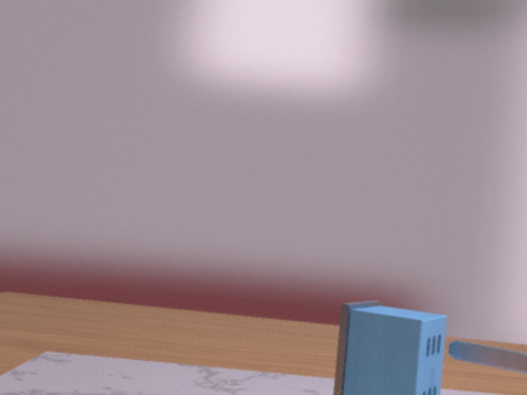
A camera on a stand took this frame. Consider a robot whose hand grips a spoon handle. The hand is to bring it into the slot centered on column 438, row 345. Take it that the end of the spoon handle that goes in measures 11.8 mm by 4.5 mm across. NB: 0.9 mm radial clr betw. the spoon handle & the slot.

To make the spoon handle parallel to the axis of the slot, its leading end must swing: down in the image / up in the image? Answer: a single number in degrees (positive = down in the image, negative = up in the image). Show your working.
Leading end at [449, 348]
30 mm back along its center line: [499, 357]
If it were straight, that would be at [501, 356]
The difference has a component of 1.3 px down in the image
At about 1.75 px/mm, that's 1.3 / 1.75 = 0.7 mm
Its rear end leans asin(0.7 / 30) = 1° that way, so its leading end points up in the image
=> 1
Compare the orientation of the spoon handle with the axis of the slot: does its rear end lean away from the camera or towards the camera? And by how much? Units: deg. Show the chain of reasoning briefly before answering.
If it were straight, the spoon handle would be seen about 74° from end-on
It's seen about 68° from end-on
Its rear end leans 74 - 68 = 6° towards the camera, so its leading end points away from the camera
=> towards, 6 degrees
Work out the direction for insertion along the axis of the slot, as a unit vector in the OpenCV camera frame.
[-0.85, -0.07, 0.53]
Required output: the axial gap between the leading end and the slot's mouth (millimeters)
8.3 mm
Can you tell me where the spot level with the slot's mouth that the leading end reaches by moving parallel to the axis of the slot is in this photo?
[436, 345]
